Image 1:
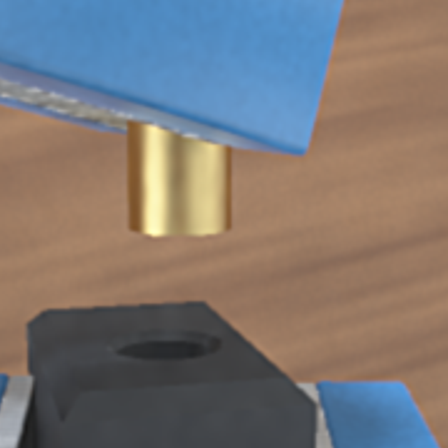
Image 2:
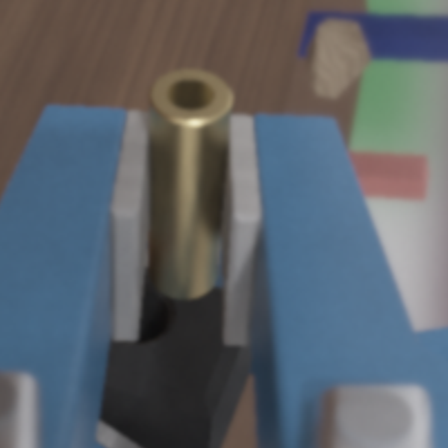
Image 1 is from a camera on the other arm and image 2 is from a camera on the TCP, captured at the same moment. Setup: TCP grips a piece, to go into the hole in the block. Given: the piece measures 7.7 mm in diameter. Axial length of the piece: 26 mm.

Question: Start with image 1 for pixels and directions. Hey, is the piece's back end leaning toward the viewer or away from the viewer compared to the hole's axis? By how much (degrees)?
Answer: 0°

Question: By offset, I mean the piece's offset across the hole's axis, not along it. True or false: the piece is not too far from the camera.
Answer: True

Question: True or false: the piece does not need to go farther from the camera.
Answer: False

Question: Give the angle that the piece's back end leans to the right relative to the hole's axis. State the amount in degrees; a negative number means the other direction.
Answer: 0
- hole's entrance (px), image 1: (165, 344)
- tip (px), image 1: (179, 227)
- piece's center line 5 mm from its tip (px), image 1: (179, 159)
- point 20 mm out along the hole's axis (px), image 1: (163, 94)
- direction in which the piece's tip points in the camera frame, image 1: [0.01, 0.97, 0.22]
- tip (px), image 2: (183, 271)
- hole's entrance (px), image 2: (136, 312)
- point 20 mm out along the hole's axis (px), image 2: (135, 198)
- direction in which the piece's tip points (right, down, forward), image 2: [-0.04, 0.77, 0.63]
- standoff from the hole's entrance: 10 mm
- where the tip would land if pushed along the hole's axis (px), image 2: (181, 326)
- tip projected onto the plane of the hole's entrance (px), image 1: (180, 362)

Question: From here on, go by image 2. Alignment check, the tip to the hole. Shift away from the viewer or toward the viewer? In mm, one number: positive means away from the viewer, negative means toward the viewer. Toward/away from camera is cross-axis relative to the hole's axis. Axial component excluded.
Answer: 2

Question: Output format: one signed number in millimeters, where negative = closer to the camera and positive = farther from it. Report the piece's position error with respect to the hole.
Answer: -2
